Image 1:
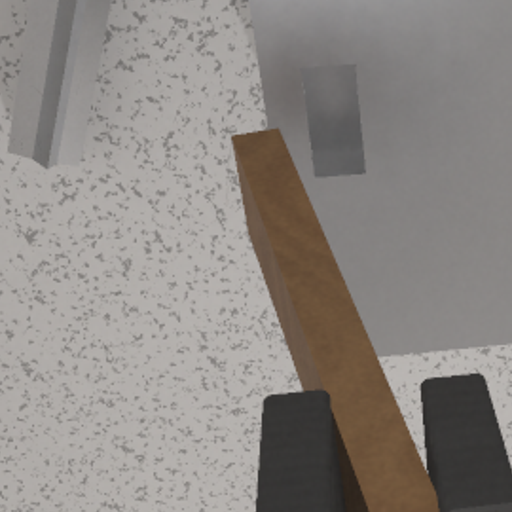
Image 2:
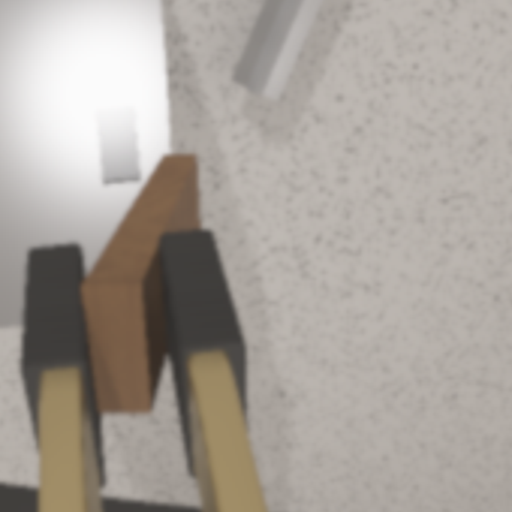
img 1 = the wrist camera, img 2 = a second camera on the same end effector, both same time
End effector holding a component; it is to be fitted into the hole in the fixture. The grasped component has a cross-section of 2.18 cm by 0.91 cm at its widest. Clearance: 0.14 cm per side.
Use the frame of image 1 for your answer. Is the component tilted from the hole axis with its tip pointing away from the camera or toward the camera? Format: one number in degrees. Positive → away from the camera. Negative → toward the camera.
-12
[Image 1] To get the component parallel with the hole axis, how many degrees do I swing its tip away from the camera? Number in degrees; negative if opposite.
12
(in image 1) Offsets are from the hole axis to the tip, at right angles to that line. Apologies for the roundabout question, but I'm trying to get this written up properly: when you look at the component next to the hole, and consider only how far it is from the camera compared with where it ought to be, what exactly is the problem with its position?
It's too far from the camera
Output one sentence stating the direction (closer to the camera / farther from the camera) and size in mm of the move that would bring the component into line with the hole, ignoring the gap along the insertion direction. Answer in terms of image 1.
Move it 2.2 mm closer to the camera.
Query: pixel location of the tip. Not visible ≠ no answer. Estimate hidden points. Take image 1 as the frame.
[262, 182]
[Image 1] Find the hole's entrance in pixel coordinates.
[334, 122]
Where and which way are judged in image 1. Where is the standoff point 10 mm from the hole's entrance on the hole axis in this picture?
[335, 135]
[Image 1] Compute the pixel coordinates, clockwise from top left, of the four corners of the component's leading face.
[231, 135], [278, 127], [292, 224], [248, 232]
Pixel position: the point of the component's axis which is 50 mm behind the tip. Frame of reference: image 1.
[323, 340]
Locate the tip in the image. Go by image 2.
[182, 194]
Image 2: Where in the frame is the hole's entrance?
[118, 145]
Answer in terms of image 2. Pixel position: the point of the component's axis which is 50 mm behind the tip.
[158, 252]
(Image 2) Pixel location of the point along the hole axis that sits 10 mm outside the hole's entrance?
[120, 159]
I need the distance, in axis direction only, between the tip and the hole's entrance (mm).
36.4 mm
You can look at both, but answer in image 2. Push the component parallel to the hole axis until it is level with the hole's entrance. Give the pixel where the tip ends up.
[168, 140]
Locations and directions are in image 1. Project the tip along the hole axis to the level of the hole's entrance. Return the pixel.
[268, 128]
